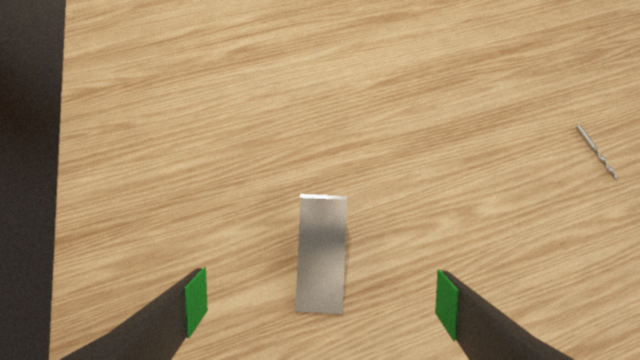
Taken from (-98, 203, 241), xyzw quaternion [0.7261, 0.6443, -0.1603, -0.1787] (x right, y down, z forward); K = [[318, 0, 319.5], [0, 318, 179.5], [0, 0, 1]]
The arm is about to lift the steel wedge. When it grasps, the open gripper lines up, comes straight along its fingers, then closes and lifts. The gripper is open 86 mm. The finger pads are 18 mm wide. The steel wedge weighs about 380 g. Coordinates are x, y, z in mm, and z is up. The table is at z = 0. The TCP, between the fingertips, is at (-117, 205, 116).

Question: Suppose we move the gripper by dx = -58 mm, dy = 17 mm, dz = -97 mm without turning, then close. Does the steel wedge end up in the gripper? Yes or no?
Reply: Yes

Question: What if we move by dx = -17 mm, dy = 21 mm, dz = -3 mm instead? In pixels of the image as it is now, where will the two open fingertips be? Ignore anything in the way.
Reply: (262, 240) and (470, 242)

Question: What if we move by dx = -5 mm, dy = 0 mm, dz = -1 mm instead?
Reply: (208, 275) and (431, 277)
